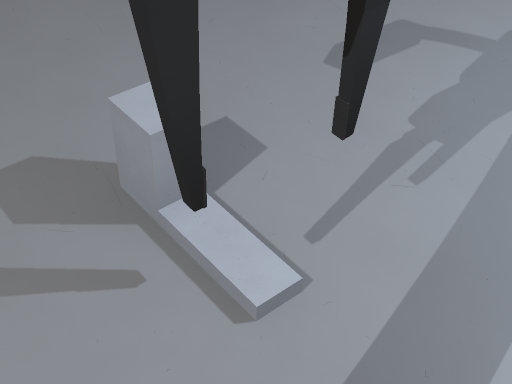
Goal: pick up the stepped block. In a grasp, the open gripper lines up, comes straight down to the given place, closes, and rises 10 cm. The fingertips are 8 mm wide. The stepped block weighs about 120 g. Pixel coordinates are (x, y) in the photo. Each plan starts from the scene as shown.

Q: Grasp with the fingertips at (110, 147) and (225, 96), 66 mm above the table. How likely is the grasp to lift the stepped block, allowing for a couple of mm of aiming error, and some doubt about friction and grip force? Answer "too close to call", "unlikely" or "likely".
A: too close to call

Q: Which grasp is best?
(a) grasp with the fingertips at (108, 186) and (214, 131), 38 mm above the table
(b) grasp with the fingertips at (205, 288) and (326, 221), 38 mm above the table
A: (a)

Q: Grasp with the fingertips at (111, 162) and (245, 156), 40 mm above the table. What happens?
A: It slips out as the fingers close.

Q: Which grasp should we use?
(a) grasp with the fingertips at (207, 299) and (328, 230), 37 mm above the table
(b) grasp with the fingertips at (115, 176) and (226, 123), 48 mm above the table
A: (b)

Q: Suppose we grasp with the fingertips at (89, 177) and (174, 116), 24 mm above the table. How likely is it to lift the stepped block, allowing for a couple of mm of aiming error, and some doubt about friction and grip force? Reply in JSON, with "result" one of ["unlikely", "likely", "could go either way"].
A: {"result": "unlikely"}
